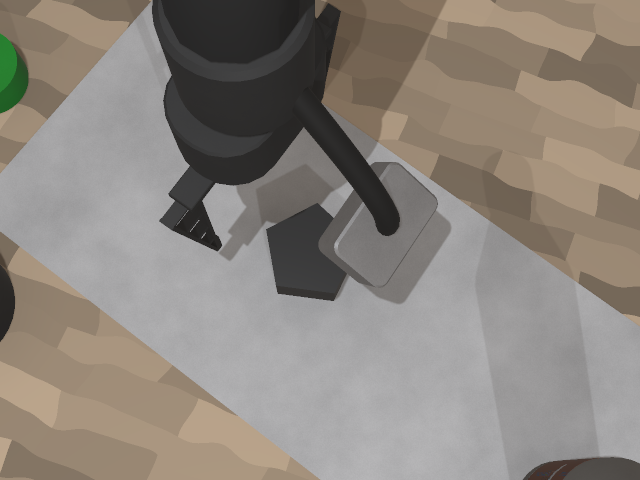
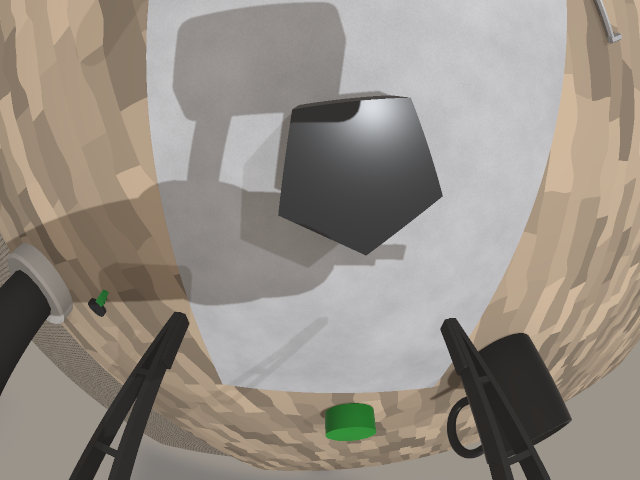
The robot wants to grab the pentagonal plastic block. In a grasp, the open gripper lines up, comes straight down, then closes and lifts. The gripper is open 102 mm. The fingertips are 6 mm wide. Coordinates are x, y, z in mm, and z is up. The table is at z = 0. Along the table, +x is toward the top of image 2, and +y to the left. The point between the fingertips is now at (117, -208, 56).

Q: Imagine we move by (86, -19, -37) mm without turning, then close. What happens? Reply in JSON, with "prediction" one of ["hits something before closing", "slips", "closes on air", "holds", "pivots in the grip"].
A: {"prediction": "closes on air"}

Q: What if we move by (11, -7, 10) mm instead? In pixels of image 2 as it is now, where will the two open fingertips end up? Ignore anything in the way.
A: (185, 320) and (475, 322)

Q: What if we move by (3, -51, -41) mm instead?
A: (315, 254) and (495, 256)

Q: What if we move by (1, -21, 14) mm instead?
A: (226, 350) and (497, 343)
